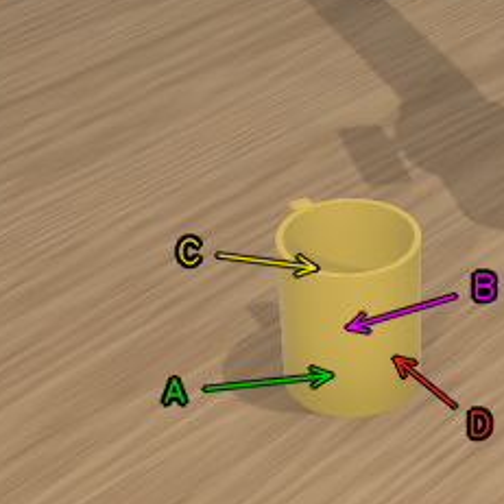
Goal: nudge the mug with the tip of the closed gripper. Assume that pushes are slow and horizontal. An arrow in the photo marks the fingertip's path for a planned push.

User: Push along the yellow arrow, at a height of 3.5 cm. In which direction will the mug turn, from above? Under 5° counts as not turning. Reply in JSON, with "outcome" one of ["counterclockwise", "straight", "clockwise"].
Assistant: {"outcome": "clockwise"}
